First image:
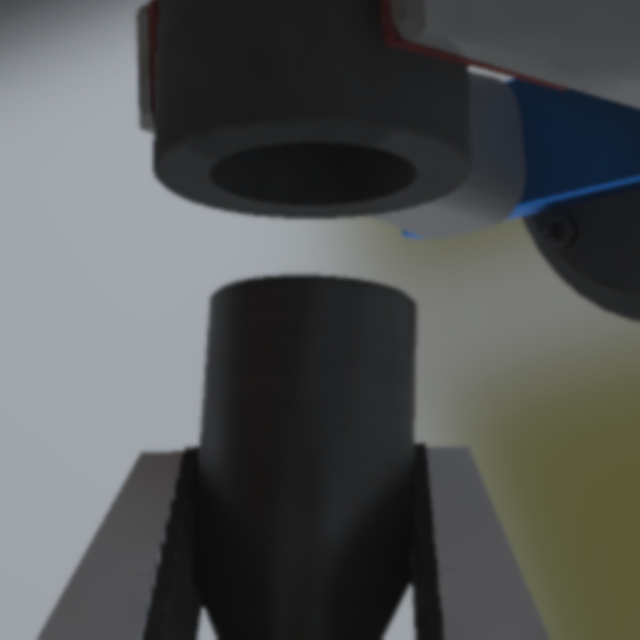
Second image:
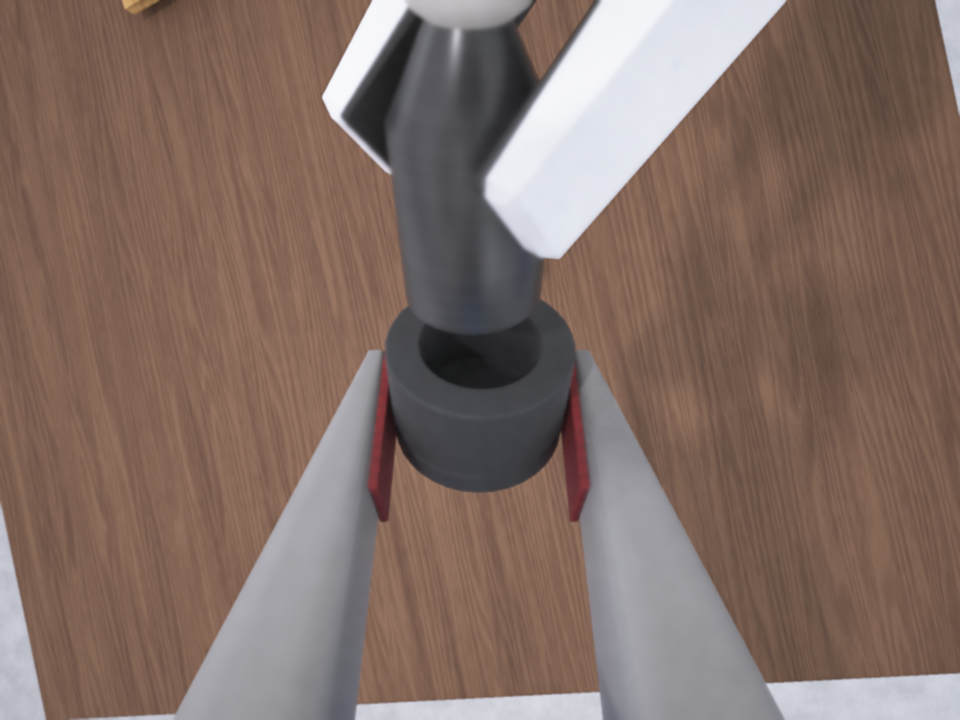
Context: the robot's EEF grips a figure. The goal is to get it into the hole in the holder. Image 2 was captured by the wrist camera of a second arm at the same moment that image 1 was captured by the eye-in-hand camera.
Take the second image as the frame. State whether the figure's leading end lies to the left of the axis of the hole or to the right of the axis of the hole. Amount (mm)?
Left, 1.4 mm
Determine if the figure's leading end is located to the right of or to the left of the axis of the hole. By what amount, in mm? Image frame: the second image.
Left, 1.4 mm
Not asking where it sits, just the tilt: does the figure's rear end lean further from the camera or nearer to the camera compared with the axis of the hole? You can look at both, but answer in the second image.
Further
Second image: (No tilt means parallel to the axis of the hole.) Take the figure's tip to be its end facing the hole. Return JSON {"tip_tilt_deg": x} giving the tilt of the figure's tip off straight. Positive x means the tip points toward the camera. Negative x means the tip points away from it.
{"tip_tilt_deg": 2}
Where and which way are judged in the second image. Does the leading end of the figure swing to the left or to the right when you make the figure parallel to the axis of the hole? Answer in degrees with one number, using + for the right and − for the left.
-1
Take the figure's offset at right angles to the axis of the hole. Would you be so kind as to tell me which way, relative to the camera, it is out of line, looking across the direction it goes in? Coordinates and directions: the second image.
Toward the camera
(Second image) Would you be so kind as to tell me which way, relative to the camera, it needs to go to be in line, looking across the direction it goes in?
Away from the camera
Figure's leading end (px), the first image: [313, 299]
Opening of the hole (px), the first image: [313, 175]
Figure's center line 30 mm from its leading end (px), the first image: [300, 609]
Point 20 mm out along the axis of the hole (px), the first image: [313, 366]
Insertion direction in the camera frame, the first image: [-0.02, -0.92, 0.38]
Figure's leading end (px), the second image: [473, 291]
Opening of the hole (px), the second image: [480, 341]
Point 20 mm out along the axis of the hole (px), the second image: [483, 248]
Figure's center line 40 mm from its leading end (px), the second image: [468, 3]
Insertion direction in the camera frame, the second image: [-0.02, 0.68, 0.73]
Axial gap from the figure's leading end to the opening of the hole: 12.7 mm
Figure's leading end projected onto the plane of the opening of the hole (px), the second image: [472, 347]
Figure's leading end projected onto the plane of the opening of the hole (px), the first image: [313, 181]
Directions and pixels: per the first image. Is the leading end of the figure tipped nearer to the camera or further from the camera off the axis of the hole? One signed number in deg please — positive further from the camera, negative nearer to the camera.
0
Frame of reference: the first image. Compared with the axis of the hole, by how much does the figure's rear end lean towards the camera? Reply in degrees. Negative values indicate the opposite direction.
0
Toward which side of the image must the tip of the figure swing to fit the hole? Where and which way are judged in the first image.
Left
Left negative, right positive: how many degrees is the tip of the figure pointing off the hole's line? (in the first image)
3°
